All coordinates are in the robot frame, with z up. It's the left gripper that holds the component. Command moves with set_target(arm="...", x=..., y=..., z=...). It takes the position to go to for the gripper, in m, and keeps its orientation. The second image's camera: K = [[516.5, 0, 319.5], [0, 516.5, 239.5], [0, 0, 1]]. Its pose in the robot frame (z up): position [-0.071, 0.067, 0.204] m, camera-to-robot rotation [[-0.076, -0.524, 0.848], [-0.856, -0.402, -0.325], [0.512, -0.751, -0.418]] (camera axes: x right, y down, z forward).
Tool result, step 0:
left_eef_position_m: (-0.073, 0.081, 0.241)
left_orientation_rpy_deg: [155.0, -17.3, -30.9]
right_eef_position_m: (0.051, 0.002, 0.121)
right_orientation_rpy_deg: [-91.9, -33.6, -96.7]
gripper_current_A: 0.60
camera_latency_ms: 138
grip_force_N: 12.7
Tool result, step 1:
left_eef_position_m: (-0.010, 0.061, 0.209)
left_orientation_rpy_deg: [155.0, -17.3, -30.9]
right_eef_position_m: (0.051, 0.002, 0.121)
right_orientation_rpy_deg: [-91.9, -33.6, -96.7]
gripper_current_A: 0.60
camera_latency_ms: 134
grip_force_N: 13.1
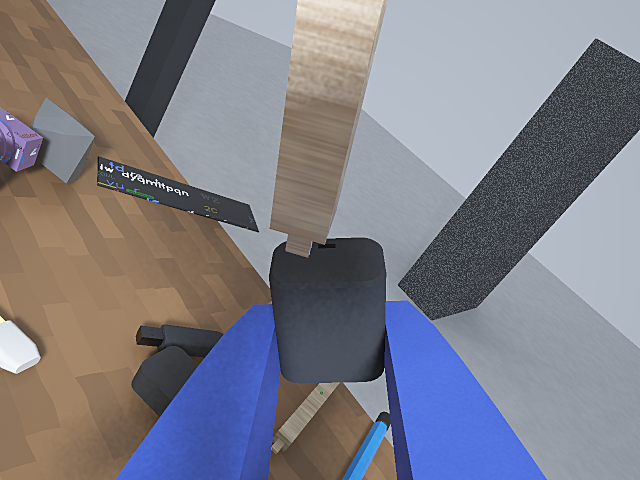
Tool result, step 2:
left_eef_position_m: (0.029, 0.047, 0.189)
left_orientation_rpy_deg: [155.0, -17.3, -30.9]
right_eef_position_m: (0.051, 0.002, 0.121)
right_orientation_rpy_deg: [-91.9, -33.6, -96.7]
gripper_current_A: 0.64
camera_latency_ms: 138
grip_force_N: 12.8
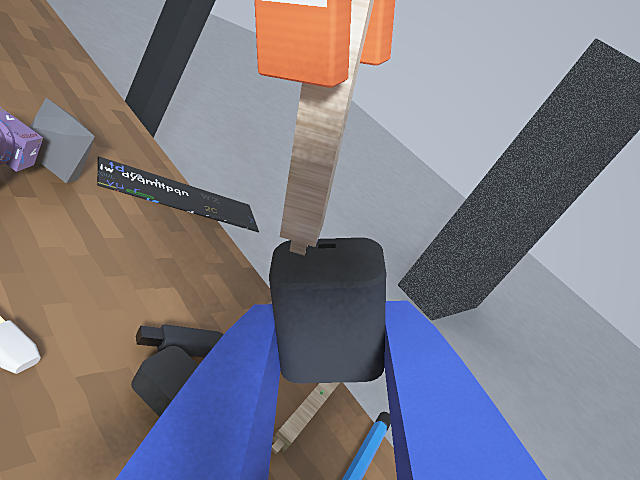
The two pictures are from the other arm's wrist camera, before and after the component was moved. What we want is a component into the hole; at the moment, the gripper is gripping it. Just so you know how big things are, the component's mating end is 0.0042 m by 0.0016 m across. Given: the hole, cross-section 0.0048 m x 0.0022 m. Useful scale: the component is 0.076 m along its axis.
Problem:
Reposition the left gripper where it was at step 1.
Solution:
set_target(arm="left", x=-0.010, y=0.061, z=0.209)
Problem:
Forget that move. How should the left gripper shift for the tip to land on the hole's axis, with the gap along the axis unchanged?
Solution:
set_target(arm="left", x=0.035, y=0.040, z=0.194)
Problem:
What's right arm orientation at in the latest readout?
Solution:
[-91.9, -33.6, -96.7]
